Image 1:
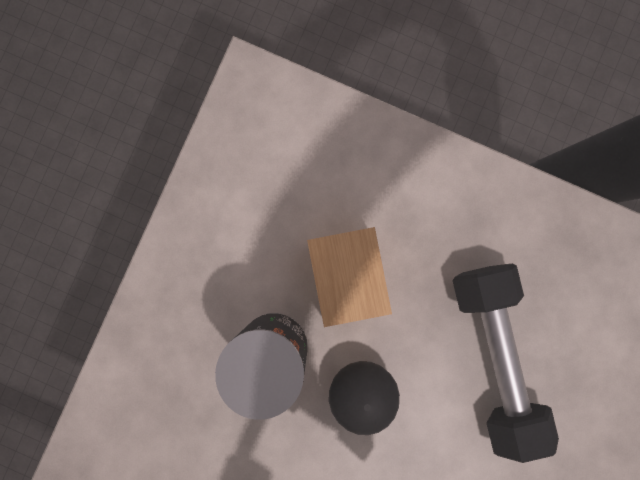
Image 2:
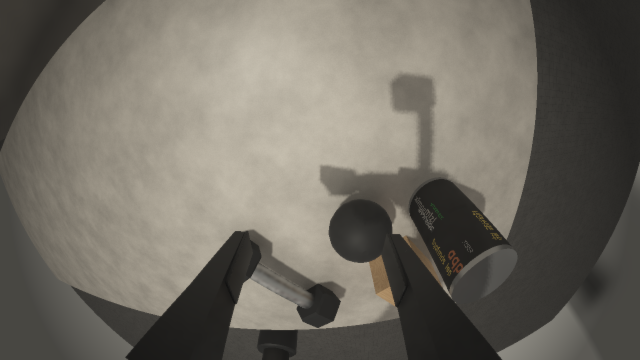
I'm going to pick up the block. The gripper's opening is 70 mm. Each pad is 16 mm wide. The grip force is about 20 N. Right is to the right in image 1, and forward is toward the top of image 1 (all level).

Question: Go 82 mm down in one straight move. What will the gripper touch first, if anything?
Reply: Nothing
